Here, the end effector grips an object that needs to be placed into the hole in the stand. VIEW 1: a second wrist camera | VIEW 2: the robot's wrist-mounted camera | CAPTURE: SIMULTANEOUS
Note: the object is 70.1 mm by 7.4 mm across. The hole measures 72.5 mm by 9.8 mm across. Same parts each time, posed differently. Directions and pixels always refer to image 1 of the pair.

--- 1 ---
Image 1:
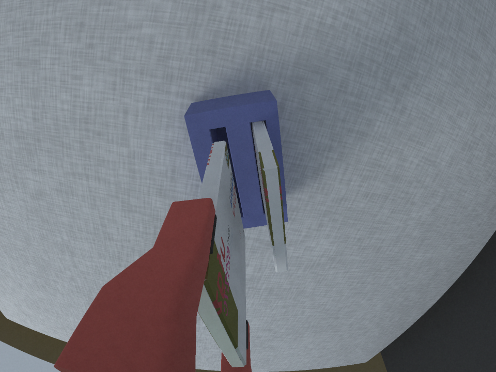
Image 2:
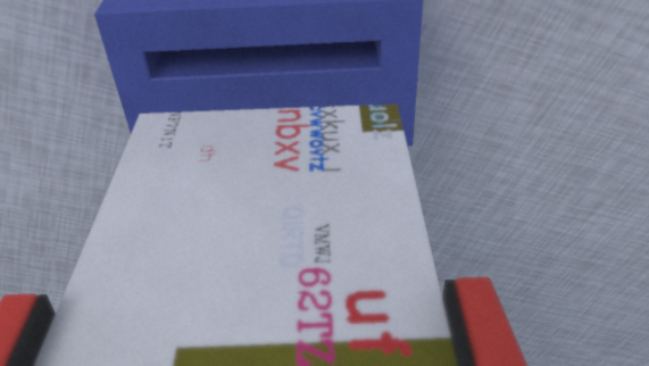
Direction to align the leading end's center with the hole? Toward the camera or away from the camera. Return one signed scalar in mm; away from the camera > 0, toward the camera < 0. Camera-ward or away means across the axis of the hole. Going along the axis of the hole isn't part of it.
3.0
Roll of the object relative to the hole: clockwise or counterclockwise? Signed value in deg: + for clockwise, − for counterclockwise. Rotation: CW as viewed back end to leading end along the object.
0
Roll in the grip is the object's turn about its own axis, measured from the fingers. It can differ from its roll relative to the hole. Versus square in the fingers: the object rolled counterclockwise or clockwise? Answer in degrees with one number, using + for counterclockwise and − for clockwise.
0
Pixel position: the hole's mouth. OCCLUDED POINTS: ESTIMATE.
(228, 177)
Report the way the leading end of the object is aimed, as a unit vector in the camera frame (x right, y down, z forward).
[-0.02, -0.55, 0.84]

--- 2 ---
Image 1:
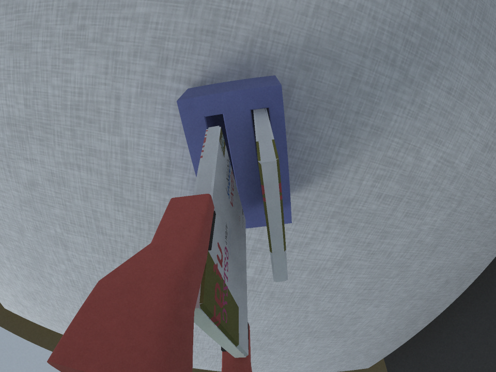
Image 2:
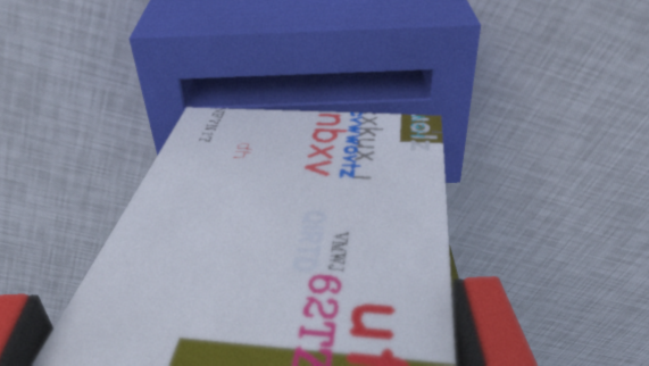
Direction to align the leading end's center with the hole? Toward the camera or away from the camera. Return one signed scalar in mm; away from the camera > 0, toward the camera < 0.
1.8
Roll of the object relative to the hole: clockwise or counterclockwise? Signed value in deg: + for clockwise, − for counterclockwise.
-2
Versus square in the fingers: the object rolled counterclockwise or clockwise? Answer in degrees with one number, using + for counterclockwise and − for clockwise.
2
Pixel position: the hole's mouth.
(225, 171)
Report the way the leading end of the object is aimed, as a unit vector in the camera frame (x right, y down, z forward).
[-0.03, -0.67, 0.74]

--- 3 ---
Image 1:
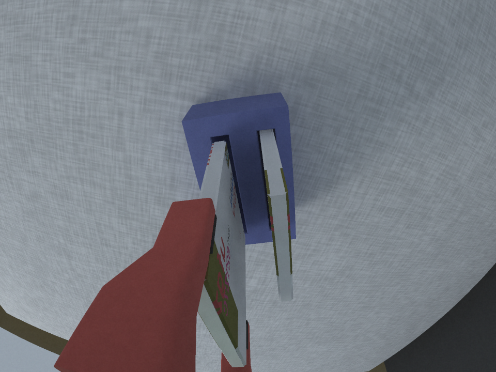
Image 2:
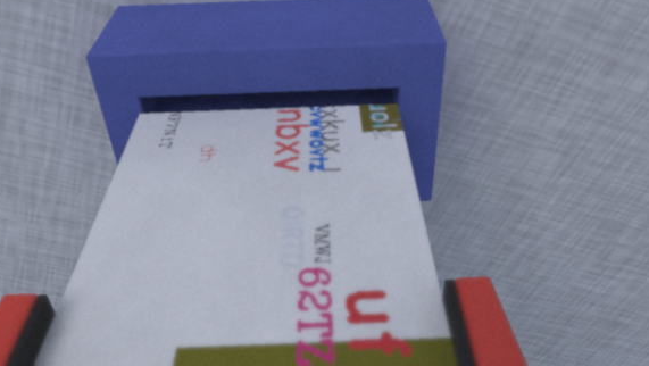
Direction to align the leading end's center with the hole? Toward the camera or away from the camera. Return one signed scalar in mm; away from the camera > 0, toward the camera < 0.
0.0
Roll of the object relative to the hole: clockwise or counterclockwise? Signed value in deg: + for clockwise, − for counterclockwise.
0
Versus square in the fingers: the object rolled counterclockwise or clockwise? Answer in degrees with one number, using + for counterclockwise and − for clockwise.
0
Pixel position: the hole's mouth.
(231, 190)
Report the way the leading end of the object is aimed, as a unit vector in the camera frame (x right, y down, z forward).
[-0.02, -0.55, 0.84]

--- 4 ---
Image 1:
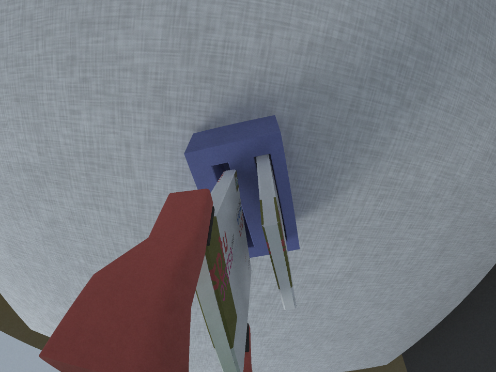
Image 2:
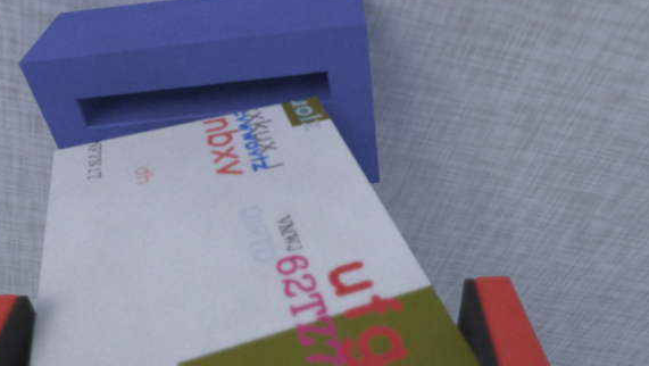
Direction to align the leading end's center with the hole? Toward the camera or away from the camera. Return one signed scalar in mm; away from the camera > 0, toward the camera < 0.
-1.1
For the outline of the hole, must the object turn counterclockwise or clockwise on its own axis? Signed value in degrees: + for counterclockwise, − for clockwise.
5
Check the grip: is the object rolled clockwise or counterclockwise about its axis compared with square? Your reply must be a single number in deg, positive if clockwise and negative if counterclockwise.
0
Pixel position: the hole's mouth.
(235, 211)
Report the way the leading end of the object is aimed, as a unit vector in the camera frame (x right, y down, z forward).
[0.05, -0.28, 0.96]
